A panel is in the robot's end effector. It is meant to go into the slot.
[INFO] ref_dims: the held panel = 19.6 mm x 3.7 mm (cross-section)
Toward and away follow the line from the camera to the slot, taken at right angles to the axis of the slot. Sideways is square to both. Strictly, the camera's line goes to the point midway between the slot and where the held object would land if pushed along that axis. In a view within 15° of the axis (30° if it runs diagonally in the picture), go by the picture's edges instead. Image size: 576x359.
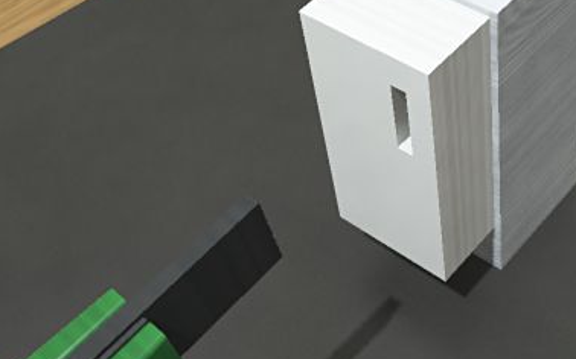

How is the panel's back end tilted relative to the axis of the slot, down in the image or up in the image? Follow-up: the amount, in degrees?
1° down
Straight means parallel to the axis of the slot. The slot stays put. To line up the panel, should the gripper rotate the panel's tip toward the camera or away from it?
Rotate the tip 6° away from the camera.
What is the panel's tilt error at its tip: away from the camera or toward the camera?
The tip is off by 6° toward the camera.
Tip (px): [265, 225]
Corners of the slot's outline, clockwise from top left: [390, 84], [405, 92], [412, 155], [398, 147]
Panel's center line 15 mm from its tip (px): [210, 278]
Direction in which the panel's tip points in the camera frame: [0.66, -0.64, 0.40]
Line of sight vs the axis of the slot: 60°
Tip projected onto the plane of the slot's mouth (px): [392, 108]
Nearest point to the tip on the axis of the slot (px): [276, 239]
